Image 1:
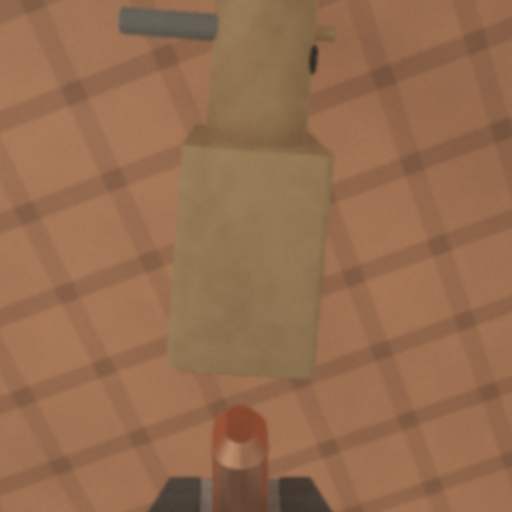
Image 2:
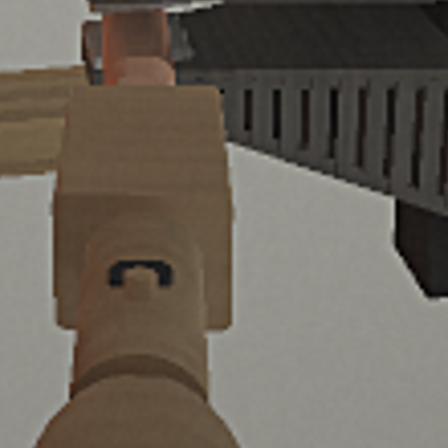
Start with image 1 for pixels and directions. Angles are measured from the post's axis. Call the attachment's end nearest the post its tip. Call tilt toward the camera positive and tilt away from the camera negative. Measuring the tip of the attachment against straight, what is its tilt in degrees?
+3°

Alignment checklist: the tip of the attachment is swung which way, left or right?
left

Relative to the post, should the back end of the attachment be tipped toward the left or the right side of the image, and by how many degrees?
Toward the left side, 4 degrees
